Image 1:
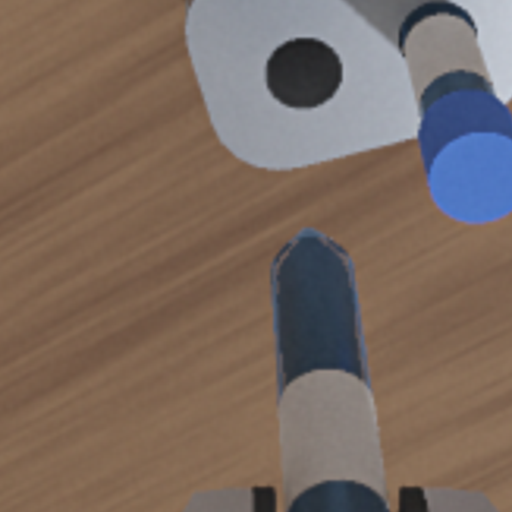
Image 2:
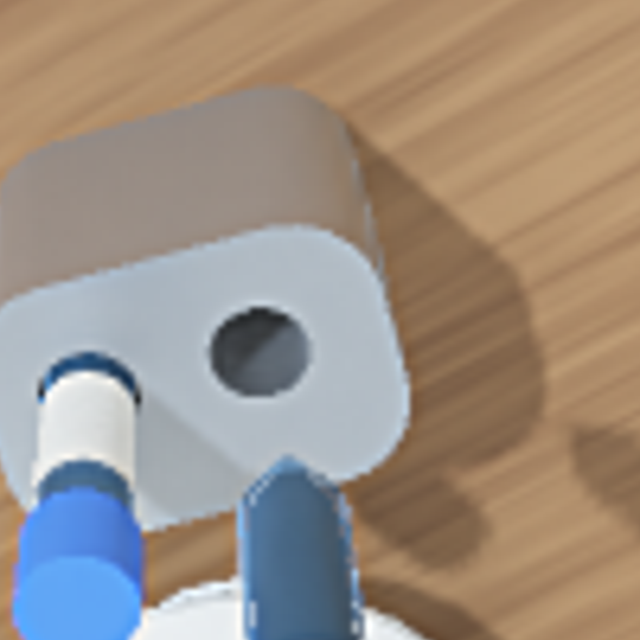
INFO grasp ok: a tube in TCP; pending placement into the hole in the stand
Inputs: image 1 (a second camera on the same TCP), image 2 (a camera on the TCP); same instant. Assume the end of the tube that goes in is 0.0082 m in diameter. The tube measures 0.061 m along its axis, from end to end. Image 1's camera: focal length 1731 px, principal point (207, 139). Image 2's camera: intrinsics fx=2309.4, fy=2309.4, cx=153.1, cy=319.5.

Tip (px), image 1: (308, 235)
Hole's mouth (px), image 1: (303, 73)
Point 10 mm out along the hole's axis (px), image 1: (308, 111)
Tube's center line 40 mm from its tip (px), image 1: (334, 482)
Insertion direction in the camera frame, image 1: [0.00, -0.45, 0.90]
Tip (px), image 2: (287, 467)
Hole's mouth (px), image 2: (259, 353)
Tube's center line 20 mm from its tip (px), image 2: (302, 614)
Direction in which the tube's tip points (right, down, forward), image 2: [0.00, -0.45, 0.90]
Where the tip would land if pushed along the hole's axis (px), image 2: (270, 302)
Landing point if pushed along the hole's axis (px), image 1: (295, 113)
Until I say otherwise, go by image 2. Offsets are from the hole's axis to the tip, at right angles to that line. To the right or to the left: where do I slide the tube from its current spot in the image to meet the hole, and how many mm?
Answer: To the left, 1 mm
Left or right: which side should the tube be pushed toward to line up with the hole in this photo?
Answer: left
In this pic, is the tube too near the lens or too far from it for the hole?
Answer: Too near
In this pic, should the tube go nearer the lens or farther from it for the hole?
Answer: Farther
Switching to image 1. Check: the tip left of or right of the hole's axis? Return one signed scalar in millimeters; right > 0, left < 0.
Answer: -1
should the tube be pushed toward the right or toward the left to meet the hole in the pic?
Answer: toward the right
